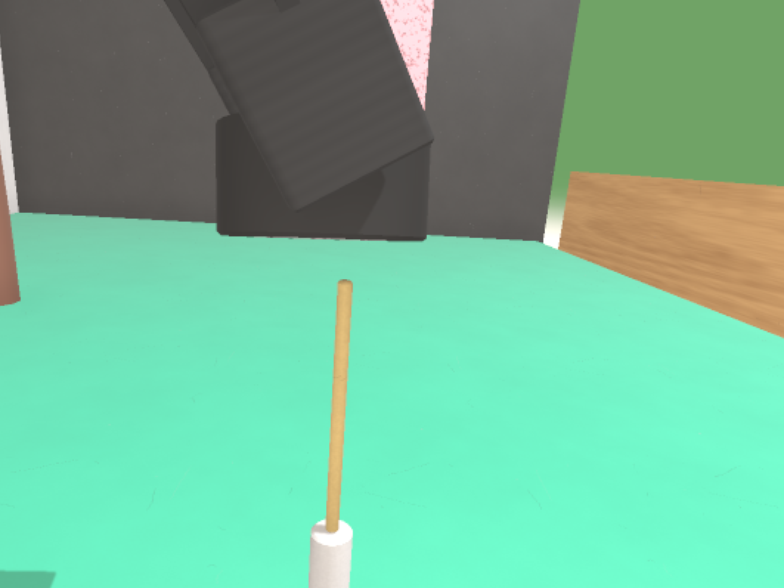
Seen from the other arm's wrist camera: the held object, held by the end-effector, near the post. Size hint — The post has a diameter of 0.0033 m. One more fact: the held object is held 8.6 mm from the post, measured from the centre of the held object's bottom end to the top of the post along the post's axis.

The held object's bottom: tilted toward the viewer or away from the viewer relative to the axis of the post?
Toward

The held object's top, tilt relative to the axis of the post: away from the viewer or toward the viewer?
Away

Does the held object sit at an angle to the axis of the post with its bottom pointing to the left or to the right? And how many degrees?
2° right

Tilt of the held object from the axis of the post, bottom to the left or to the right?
Right
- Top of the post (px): (345, 280)
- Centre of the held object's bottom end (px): (323, 238)
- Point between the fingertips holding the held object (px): (332, 169)
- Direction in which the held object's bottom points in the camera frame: [-0.03, 0.99, 0.15]
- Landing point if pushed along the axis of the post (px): (321, 280)
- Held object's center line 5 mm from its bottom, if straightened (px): (324, 213)
